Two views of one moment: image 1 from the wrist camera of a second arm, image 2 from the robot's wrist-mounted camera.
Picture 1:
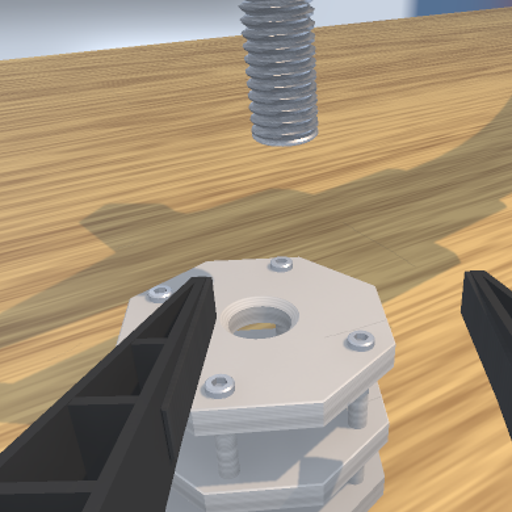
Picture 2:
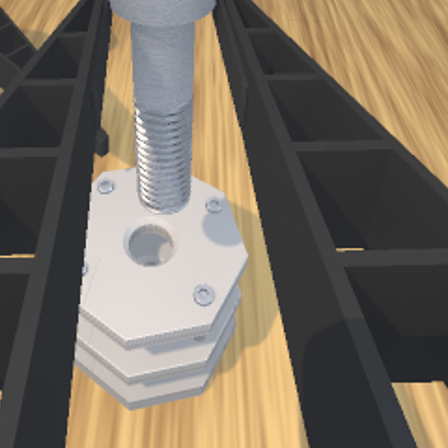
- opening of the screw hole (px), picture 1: x=259, y=316
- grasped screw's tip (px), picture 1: x=285, y=135
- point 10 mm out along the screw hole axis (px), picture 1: x=257, y=282
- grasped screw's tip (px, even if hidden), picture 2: x=164, y=194
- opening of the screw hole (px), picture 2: x=150, y=240
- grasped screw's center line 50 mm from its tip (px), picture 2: x=162, y=54
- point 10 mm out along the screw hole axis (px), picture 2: x=150, y=223
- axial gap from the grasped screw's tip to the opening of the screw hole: 42.6 mm
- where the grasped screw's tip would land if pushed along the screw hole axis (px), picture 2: x=162, y=275
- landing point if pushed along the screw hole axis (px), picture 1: x=290, y=293
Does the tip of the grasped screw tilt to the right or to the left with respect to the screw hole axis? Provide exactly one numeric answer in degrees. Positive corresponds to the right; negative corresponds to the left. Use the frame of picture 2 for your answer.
1
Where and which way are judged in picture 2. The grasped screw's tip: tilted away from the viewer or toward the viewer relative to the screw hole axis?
toward
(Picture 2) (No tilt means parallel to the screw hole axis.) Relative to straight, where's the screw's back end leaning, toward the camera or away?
It's leaning away from the camera.
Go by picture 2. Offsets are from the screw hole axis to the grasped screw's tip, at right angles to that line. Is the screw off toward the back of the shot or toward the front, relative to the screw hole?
Toward the front
